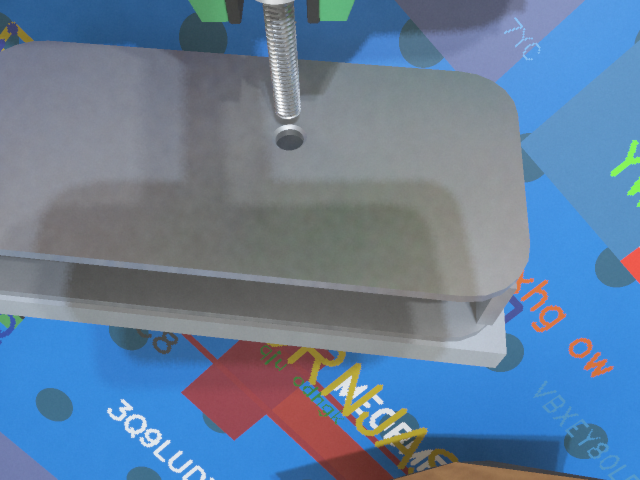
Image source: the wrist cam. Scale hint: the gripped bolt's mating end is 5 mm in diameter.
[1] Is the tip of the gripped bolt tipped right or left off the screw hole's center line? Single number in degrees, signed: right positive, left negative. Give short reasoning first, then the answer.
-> Tip at (288, 110)
20 mm back along its center line: (279, 16)
If it were straight, that would be at (279, 16)
The difference has a component of 0.0 px right
At about 6.37 px/mm, that's 0.0 / 6.37 = 0.0 mm
Its rear end leans asin(0.0 / 20) = 0° that way
Answer: 0
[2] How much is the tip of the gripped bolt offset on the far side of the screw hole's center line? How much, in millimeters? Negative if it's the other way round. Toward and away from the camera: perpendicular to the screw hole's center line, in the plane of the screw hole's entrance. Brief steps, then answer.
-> Tip at (288, 110), screw hole at (289, 137)
Gap along the axis ≈ 3.5 mm
Pushed straight in, it lands at (289, 123)
Its miss has a component of 13.5 px to the far side
Scale that way ≈ 3.82 px/mm
Offset = 13.5 / 3.82 = 3.5 mm
Answer: 3.5
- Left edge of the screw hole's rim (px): (275, 138)
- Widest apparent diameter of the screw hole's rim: 29 px
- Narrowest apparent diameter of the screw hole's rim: 21 px
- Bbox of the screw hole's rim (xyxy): [275, 126, 303, 148]
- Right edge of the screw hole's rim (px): (303, 136)
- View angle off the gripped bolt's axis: 46°
